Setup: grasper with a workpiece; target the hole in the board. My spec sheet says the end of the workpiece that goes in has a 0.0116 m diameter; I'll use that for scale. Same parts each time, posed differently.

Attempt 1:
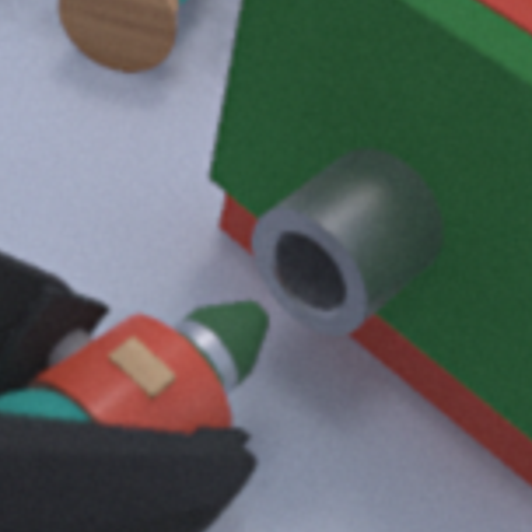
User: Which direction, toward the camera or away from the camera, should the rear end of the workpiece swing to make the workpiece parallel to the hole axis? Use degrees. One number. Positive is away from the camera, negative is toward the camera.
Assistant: 0.0

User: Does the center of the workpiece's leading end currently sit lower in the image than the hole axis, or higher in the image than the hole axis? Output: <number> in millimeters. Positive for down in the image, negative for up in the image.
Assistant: 0.0
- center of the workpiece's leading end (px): (257,314)
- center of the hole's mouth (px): (306,274)
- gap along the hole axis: 10.2 mm

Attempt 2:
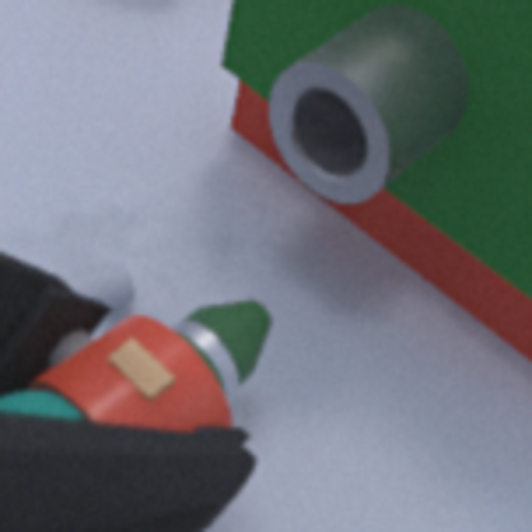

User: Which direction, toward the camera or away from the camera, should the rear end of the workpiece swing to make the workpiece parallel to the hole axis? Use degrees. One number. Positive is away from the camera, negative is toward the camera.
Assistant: -1.3

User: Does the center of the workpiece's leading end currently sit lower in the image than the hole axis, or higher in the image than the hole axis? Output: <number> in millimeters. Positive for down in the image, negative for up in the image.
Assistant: +13.5
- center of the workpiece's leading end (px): (259,314)
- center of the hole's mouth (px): (326,135)
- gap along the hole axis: 20.6 mm

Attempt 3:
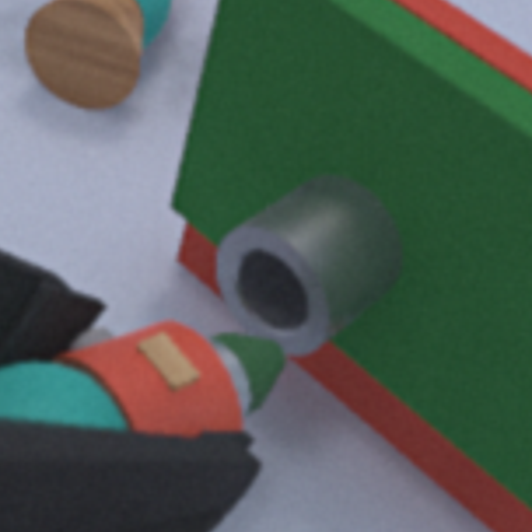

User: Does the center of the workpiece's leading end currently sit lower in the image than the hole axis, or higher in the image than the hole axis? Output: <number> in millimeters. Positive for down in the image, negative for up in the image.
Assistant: +7.2
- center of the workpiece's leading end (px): (273,355)
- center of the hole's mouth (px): (269,293)
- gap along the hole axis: 5.3 mm

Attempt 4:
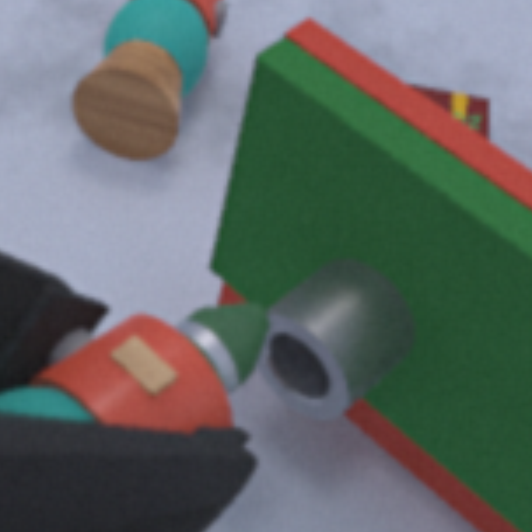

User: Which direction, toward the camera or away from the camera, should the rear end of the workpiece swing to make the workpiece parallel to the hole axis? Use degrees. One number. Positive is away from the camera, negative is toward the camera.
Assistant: -0.1

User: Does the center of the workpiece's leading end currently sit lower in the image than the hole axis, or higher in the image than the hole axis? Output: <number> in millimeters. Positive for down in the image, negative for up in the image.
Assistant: -9.5
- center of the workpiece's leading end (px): (257,316)
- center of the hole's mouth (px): (296,368)
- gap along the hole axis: 11.9 mm

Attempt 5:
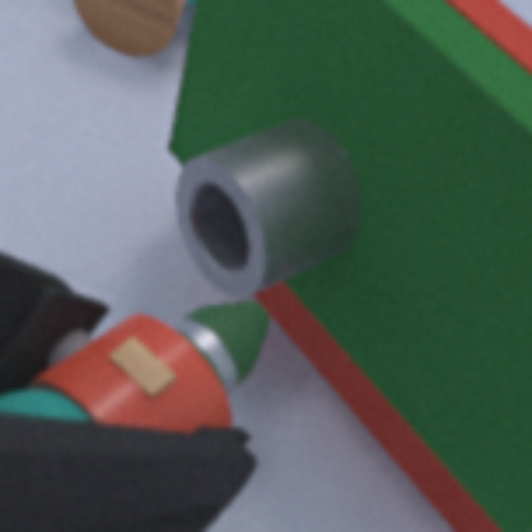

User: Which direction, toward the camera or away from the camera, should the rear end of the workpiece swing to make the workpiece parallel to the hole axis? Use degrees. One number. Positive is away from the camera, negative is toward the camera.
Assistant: +1.6

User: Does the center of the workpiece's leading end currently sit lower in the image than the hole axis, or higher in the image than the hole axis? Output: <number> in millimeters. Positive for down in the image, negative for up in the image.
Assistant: +12.8
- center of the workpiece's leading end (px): (257,314)
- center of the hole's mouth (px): (218,229)
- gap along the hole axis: 1.9 mm

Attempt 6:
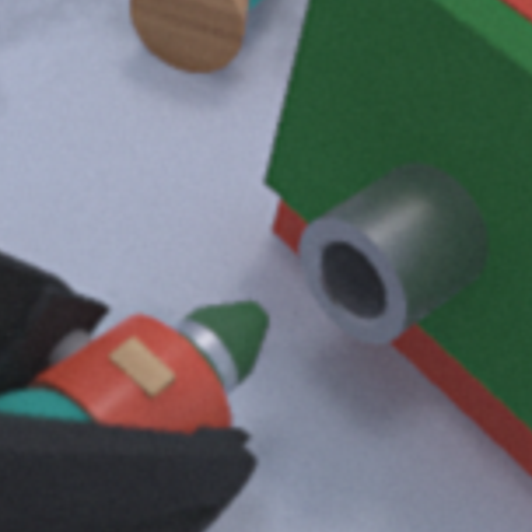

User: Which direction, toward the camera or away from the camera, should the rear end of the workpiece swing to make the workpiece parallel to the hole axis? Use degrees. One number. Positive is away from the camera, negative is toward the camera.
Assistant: +2.7

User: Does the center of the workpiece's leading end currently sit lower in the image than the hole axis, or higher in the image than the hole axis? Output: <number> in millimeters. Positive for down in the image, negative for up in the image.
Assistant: -3.7
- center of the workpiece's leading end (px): (257,314)
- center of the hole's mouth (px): (350,282)
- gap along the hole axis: 16.3 mm

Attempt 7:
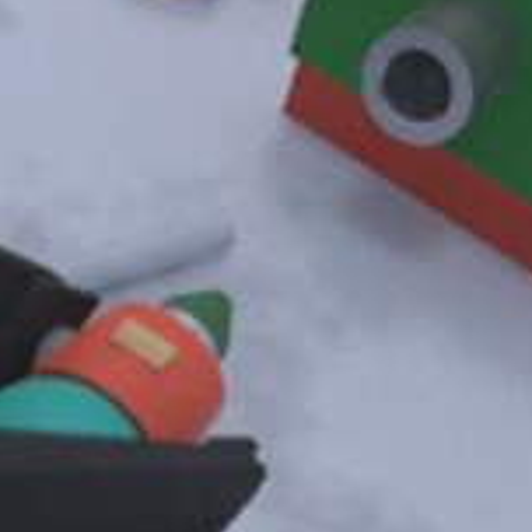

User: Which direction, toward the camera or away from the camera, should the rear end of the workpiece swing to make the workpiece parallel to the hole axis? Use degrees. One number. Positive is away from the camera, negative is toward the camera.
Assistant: +5.4

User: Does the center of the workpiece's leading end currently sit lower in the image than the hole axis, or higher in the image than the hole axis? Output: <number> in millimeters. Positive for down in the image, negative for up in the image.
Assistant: +5.3
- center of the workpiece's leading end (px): (218,303)
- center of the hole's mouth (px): (414,88)
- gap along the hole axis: 59.9 mm
